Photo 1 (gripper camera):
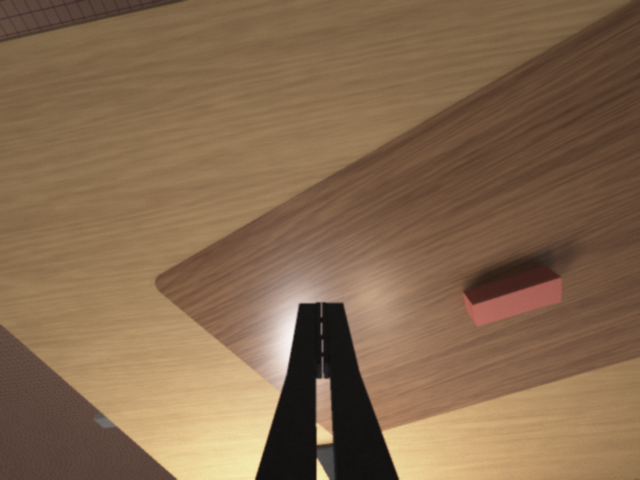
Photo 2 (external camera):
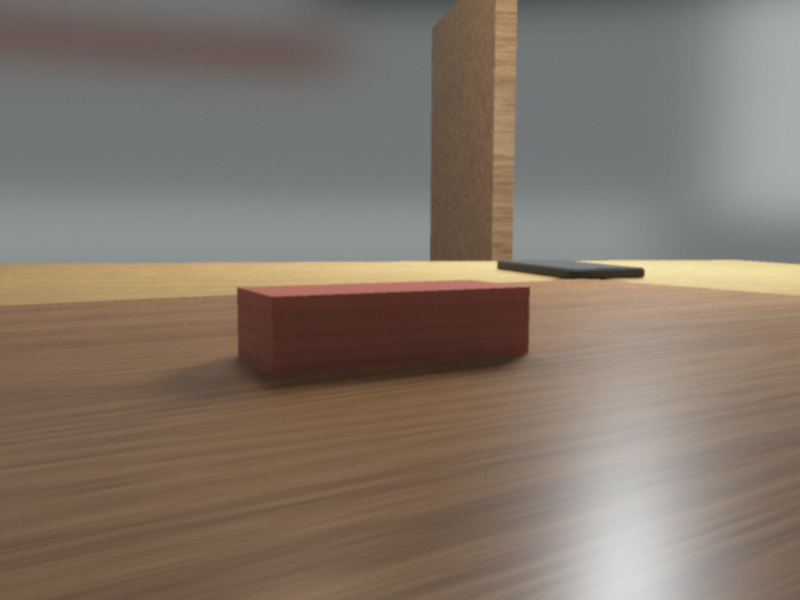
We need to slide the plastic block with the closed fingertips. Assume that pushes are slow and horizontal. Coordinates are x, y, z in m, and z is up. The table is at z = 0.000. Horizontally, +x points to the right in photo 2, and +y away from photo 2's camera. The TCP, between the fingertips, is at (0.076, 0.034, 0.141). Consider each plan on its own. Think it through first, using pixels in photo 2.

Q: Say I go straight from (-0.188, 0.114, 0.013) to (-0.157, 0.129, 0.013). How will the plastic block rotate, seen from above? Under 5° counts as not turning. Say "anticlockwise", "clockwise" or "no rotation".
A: Center of mass: (385, 320)
Path: (174, 324) to (295, 318)
The line of the push goes through the center of mass.
That leaves almost no lever to turn it.
Answer: no rotation

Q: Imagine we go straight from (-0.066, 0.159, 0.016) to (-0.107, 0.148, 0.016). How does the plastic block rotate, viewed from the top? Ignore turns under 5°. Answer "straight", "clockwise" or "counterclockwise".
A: Center of mass: (385, 320)
Path: (583, 299) to (463, 302)
Looking along the push, its line passes 0.001 m left of the center of mass.
That leaves almost no lever to turn it.
Answer: straight

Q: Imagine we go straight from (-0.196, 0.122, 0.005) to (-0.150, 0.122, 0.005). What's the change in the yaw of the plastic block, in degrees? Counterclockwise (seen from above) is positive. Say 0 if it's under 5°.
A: Center of mass: (385, 320)
Path: (155, 348) to (318, 349)
Looking along the push, its line passes 0.021 m right of the center of mass.
Pushing on the right turns it counterclockwise.
Answer: 14

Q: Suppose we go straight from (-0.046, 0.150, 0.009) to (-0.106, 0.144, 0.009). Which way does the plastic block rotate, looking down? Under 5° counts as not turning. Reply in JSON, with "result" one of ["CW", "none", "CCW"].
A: Center of mass: (385, 320)
Path: (653, 325) to (464, 326)
Looking along the push, its line passes 0.001 m left of the center of mass.
That leaves almost no lever to turn it.
Answer: {"result": "none"}
